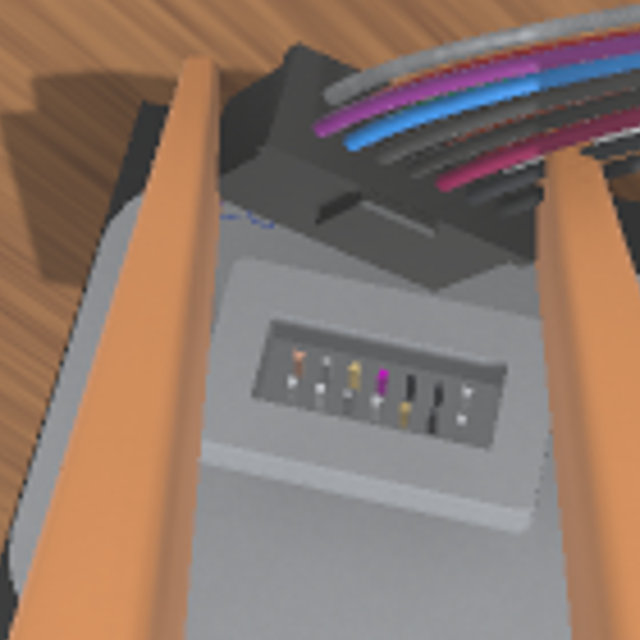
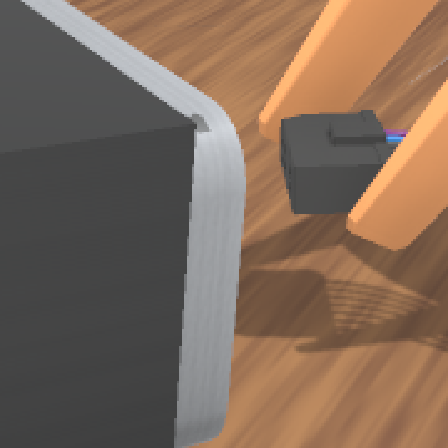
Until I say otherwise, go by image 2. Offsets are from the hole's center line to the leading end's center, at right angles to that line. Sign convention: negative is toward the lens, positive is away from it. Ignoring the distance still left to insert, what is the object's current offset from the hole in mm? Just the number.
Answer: 5
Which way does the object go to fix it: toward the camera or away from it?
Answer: Toward the camera, 5 mm.
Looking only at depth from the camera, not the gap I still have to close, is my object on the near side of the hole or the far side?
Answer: It's on the far side.
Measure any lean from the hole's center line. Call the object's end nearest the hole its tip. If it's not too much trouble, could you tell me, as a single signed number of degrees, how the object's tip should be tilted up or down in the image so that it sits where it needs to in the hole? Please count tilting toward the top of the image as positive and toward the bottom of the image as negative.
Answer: -8°
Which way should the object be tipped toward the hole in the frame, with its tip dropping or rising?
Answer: dropping
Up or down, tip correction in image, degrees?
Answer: Down 8°
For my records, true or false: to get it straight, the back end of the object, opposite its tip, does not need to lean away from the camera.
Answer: False
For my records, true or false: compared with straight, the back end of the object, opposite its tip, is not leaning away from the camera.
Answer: True
